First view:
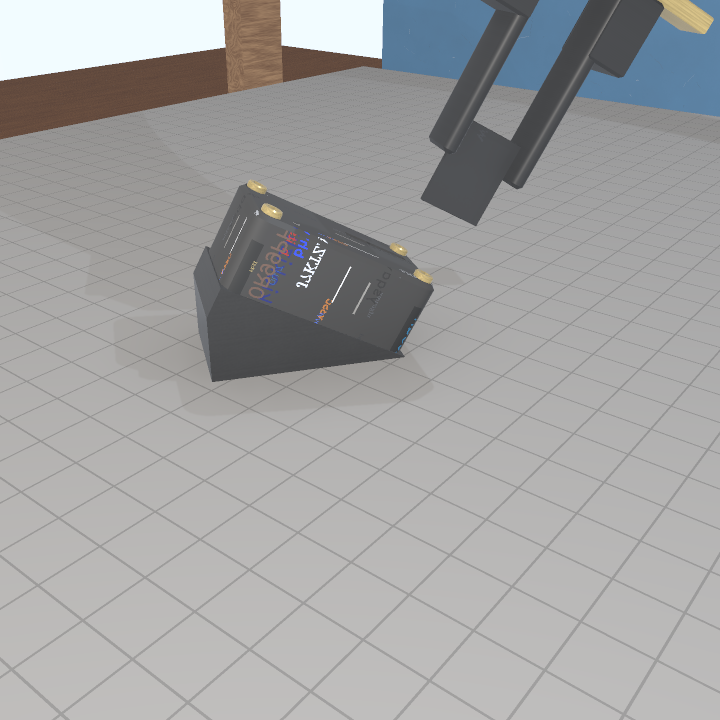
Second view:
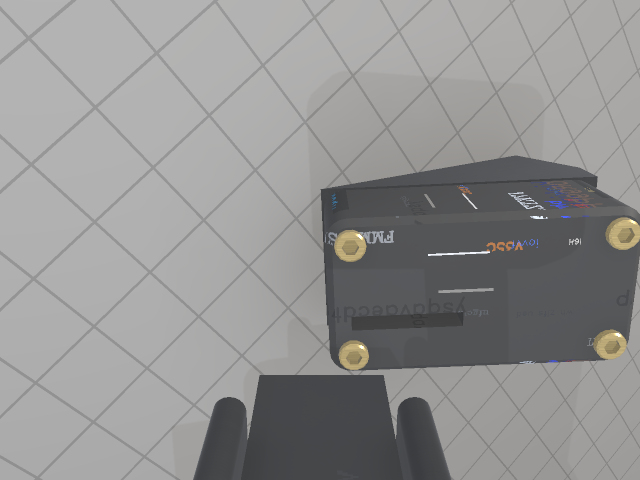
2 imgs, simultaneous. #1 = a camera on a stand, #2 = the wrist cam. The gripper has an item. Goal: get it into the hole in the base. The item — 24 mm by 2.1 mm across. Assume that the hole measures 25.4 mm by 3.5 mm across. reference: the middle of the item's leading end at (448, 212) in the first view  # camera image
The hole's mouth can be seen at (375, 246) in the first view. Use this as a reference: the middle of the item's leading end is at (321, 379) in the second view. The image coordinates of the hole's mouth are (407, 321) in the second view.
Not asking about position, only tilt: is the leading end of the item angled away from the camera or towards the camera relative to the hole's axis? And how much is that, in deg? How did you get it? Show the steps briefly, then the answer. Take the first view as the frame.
If it were straight, the item would be seen about 84° from end-on
It's seen about 84° from end-on
Its tail end leans 84 - 84 = 0°
Answer: 0°
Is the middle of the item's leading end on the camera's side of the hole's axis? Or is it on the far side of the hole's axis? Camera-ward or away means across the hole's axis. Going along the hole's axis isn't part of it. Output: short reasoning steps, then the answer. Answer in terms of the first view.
The first view: leading end at (448, 212), hole at (375, 246)
The second view: leading end at (321, 379), hole at (407, 321)
Let g be the gap along the axis, d the offset away from the first view's camera, and s the offset to the right in the first view
s ≈ 17.2 mm
In the first view it looks 23.0 mm out along the axis: 0.98 g + 0.18 d - 0.01 s = 23.0
In the second view it looks -19.1 mm across the axis (right is positive): -0.67 d - 0.74 s = -19.1
Solving: g = 21.9 mm, d = 9.5 mm
Answer: Far side
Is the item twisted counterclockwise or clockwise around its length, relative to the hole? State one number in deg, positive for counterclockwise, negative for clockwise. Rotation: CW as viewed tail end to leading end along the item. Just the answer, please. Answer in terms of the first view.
-3
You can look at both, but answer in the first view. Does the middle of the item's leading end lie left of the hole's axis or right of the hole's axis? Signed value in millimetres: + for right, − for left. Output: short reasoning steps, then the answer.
Leading end at (448, 212), hole at (375, 246)
Gap along the axis ≈ 21.7 mm
Pushed straight in, it lands at (419, 264)
Its miss has a component of 47.4 px right
Scale that way ≈ 2.75 px/mm
Offset = 47.4 / 2.75 = 17.2 mm
Answer: +17.2
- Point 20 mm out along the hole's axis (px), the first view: (402, 196)
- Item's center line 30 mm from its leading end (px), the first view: (490, 136)
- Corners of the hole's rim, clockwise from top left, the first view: (344, 231), (403, 257), (406, 260), (346, 234)
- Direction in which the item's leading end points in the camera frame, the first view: [-0.46, 0.83, 0.30]
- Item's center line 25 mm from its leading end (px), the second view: (321, 466)
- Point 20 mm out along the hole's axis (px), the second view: (421, 367)
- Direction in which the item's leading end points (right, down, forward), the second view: [0.00, -0.32, 0.95]
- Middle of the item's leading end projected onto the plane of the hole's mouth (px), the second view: (321, 327)
